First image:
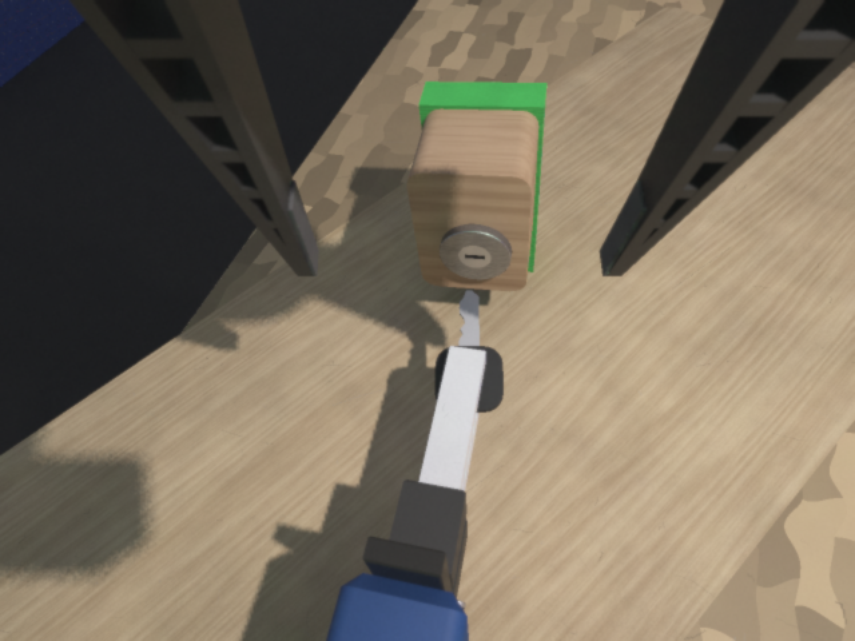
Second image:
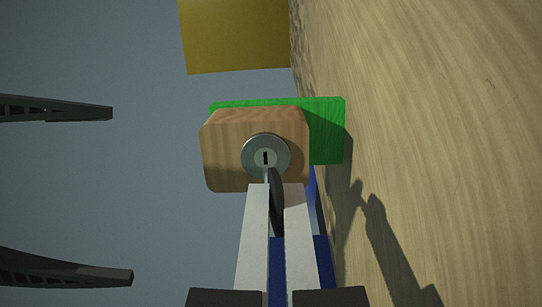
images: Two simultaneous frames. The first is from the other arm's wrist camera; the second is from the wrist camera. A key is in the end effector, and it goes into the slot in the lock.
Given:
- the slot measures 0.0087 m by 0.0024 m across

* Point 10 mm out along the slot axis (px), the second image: (264, 165)
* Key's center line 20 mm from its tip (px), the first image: (469, 335)
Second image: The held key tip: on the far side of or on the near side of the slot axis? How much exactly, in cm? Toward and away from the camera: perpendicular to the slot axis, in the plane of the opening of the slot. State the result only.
Near side, 0.02 cm
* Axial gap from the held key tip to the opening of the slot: 1.91 cm
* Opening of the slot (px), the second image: (265, 158)
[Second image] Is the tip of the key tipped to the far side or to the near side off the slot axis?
Far side
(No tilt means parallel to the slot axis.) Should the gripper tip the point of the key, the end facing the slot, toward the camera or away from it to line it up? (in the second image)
Toward the camera
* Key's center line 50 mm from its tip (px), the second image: (280, 214)
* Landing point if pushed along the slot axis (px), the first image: (475, 256)
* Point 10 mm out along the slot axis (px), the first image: (471, 274)
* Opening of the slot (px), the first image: (474, 256)
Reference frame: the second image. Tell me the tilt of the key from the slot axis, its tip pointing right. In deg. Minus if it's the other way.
-8
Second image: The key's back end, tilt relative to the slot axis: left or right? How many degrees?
Right, 8°
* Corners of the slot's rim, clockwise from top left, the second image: (263, 151), (267, 151), (267, 164), (264, 164)
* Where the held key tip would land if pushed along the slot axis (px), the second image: (265, 158)
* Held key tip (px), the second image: (264, 172)
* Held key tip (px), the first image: (469, 291)
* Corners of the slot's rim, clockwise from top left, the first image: (464, 254), (484, 255), (484, 259), (464, 258)
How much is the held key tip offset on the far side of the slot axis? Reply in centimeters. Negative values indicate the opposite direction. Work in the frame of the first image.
0.00
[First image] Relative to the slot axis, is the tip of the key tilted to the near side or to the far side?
Near side
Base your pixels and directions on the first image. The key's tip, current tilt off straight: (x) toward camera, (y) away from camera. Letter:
x
